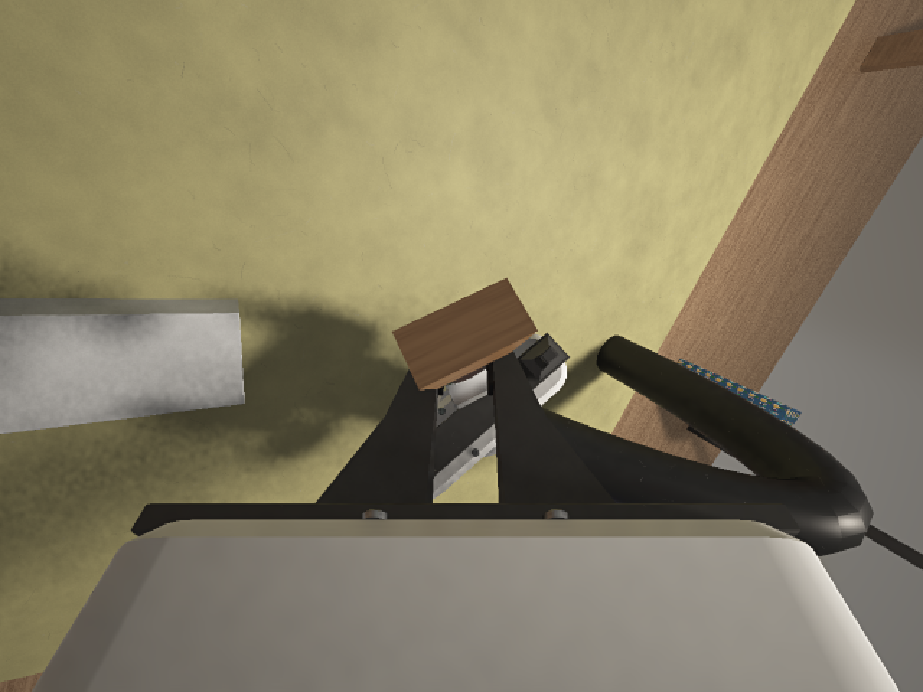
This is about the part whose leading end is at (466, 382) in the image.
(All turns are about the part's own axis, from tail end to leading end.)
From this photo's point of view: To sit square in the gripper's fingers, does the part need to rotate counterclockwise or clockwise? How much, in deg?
27 degrees clockwise

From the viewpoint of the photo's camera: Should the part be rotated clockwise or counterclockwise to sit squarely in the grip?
clockwise

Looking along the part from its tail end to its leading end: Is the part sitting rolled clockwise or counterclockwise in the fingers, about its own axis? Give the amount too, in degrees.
27 degrees counterclockwise

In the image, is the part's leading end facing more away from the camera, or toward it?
away
